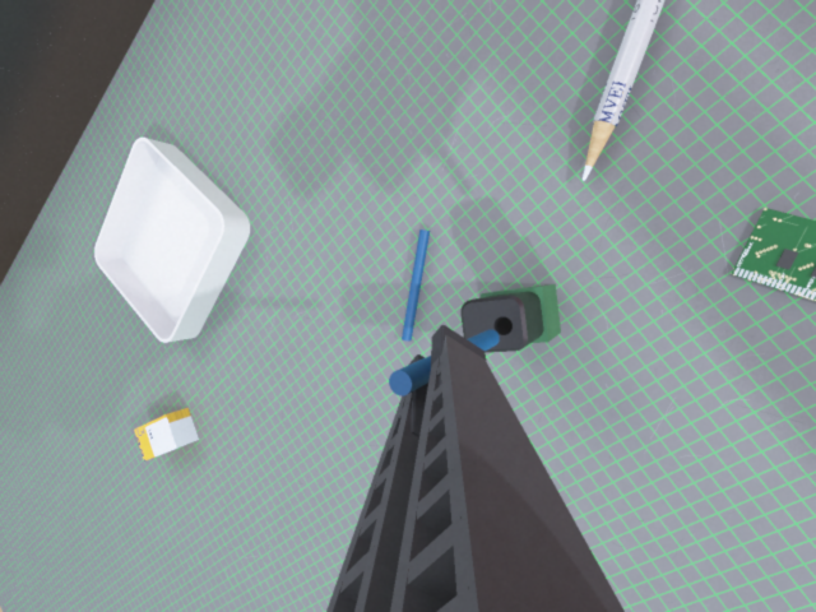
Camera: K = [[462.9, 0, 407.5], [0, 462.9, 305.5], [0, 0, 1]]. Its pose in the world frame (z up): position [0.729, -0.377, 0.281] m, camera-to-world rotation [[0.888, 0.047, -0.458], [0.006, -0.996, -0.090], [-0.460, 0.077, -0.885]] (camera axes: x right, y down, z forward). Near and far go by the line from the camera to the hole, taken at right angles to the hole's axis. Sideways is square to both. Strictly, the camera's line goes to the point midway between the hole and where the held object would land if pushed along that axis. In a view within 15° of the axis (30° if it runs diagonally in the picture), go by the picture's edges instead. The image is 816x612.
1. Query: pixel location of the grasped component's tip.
(491, 337)
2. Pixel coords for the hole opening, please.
(503, 325)
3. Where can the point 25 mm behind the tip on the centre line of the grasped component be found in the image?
(468, 348)
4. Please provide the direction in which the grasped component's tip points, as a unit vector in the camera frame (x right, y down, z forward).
[0.48, -0.10, 0.87]
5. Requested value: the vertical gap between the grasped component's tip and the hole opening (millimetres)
25.2
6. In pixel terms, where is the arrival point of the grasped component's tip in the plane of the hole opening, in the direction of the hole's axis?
(507, 330)
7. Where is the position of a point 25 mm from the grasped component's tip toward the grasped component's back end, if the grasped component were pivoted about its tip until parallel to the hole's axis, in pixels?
(470, 347)
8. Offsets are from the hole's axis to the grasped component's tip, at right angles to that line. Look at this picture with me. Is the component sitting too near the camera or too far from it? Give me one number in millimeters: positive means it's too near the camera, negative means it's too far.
+1.2 mm
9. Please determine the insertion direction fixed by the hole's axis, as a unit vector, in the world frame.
[0.00, 0.00, -1.00]
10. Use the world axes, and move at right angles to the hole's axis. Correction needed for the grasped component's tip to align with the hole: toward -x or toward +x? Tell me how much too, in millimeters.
2.2 mm -x
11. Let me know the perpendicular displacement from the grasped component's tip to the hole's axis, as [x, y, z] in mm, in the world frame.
[-2.2, 1.8, 0.0]
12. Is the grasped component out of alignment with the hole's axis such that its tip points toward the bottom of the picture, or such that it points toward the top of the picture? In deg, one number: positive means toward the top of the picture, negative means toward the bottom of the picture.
1
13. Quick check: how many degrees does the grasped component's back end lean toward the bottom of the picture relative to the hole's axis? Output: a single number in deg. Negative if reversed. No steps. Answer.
1
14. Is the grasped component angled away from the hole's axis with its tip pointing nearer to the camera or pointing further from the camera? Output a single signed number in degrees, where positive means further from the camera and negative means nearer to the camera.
-1
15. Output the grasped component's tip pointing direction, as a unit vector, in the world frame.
[0.02, 0.02, -1.00]
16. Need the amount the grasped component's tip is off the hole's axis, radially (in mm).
2.8
